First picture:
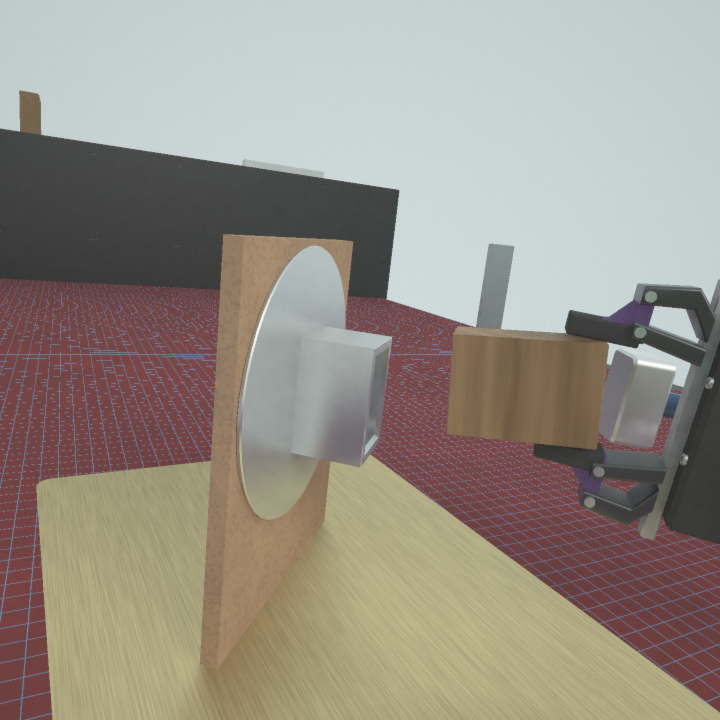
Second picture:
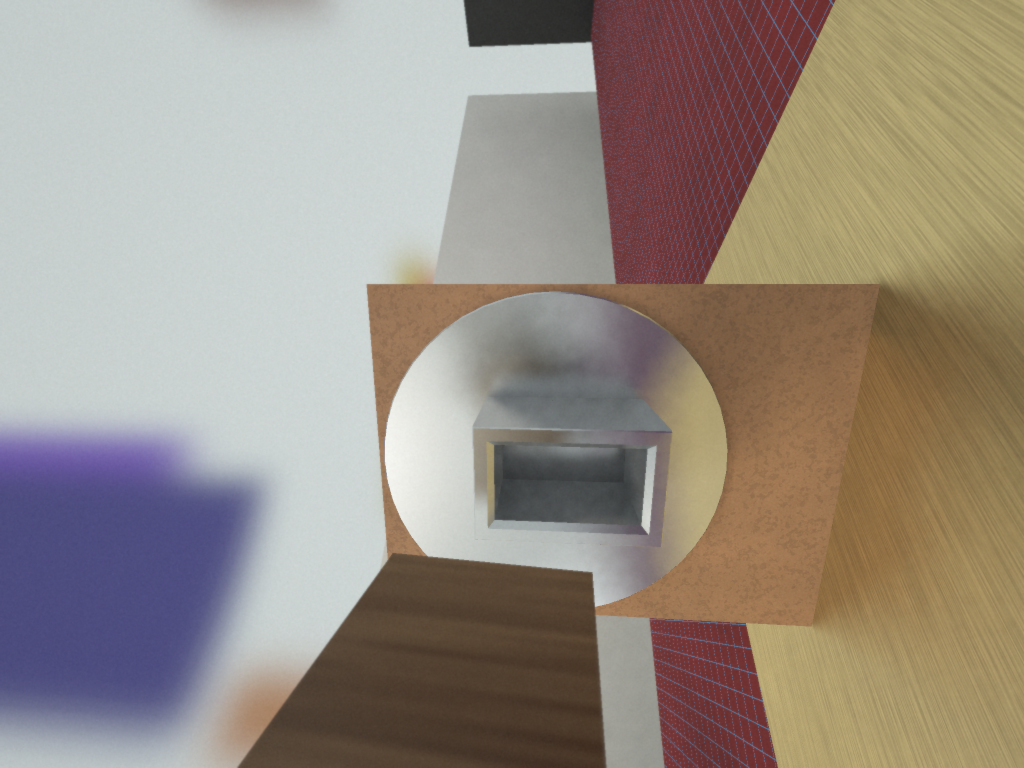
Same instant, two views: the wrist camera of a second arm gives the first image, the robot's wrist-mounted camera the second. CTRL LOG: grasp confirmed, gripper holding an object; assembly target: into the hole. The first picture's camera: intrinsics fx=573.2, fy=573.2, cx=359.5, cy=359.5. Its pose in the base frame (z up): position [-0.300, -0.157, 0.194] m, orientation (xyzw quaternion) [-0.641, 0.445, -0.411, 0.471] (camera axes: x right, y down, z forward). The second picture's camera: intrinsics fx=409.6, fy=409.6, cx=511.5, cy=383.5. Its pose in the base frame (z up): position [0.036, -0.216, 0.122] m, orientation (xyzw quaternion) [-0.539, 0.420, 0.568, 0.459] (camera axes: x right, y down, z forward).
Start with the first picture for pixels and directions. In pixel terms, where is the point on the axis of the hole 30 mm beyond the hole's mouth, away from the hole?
[435, 410]

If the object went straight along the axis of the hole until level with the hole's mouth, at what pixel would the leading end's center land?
[376, 365]

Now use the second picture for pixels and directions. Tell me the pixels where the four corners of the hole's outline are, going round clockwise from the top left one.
[493, 447], [649, 451], [643, 529], [493, 523]

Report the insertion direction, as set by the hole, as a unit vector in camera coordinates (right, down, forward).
[0.07, -0.23, 0.97]

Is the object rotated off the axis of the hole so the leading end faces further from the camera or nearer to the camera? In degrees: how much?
2° further

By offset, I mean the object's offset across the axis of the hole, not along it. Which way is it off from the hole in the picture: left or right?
Left

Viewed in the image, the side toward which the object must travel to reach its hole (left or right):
Right

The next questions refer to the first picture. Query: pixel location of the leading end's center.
[451, 378]

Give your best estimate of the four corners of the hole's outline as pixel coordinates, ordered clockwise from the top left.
[376, 359], [388, 350], [378, 435], [365, 451]

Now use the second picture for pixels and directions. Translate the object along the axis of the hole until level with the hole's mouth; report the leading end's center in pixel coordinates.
[503, 522]

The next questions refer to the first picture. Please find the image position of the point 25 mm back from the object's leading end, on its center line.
[507, 383]

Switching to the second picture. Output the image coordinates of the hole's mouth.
[568, 488]

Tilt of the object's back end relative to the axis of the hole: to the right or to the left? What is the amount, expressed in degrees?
4° left

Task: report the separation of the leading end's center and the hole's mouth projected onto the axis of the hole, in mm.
36.7

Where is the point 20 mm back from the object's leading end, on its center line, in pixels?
[468, 687]

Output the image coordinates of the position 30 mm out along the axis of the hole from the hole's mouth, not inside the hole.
[577, 548]

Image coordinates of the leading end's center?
[489, 609]

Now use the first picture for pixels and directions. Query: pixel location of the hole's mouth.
[377, 399]

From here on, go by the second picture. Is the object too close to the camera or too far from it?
Too far

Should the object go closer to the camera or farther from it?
Closer

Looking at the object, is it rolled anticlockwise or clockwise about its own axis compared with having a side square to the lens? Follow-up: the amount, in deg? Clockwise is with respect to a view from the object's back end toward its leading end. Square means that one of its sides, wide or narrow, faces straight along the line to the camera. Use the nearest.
14° anticlockwise

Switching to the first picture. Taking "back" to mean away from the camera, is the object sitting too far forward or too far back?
too far forward

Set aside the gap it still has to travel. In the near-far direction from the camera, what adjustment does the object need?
Move it farther from the camera.
